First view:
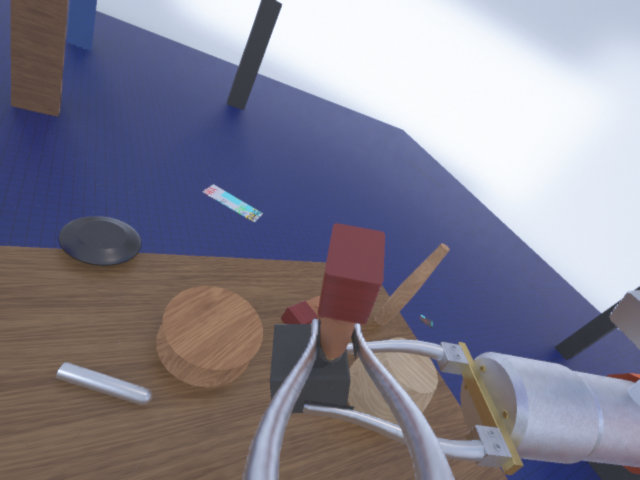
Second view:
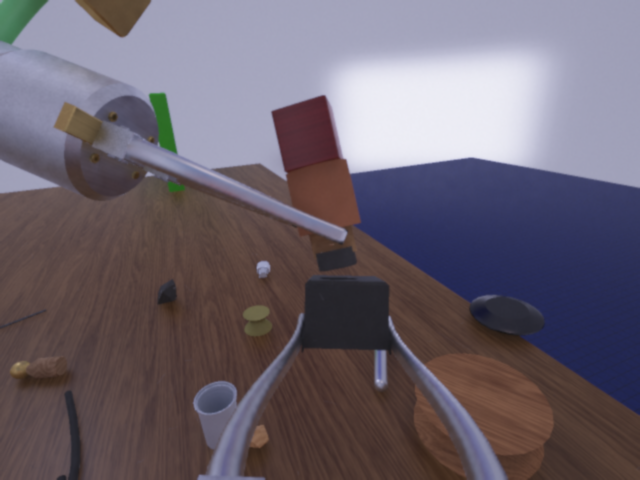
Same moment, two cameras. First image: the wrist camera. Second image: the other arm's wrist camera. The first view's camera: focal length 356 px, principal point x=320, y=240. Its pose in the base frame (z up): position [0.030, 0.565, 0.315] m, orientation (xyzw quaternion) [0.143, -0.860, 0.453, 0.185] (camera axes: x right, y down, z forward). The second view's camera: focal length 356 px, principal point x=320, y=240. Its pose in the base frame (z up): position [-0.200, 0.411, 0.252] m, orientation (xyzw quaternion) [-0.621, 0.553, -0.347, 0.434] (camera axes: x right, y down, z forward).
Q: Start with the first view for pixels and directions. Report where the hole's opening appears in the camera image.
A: x=317, y=353
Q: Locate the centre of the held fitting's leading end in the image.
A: x=331, y=346
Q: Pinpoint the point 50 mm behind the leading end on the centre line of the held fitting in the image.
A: x=344, y=297
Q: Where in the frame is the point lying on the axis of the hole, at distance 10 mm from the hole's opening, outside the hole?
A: x=318, y=341
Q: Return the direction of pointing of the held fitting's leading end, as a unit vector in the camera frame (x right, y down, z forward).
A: [-0.10, 0.68, 0.73]
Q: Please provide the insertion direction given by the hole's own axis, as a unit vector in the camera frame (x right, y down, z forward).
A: [-0.03, 0.83, 0.55]
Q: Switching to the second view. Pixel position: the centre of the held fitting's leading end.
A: x=338, y=267
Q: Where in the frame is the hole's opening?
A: x=338, y=278
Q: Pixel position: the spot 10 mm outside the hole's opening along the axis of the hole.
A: x=338, y=259
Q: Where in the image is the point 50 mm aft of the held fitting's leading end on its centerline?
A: x=316, y=171
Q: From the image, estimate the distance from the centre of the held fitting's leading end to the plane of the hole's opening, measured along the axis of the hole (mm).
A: 6.1 mm
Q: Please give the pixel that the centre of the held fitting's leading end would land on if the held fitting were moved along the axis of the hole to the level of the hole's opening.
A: x=338, y=279
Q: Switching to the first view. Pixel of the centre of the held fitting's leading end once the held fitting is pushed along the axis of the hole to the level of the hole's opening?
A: x=330, y=353
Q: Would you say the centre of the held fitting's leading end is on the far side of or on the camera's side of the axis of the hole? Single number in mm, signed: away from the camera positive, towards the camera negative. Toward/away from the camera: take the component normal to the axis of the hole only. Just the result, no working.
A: 0.5
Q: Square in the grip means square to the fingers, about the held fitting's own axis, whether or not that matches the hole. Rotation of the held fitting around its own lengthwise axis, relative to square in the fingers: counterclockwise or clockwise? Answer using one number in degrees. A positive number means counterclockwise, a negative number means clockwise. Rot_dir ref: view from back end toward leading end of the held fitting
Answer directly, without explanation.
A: -8
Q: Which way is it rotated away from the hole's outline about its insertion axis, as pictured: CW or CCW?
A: CW
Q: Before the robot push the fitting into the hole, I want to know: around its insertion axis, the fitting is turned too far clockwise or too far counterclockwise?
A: Too far clockwise
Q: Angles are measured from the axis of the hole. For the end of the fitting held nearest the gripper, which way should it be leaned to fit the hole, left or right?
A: left
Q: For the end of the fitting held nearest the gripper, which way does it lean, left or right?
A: right
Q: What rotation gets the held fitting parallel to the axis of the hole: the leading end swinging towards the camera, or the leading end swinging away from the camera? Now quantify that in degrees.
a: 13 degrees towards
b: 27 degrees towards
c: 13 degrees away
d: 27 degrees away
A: a
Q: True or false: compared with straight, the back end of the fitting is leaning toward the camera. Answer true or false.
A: true
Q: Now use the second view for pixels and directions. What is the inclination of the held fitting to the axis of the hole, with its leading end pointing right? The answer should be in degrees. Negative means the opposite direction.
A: 14
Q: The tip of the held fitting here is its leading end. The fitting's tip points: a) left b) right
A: b
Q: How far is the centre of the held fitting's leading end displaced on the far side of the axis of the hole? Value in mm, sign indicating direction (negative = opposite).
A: -7.5
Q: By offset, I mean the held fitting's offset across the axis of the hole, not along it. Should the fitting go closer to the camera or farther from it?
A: Farther
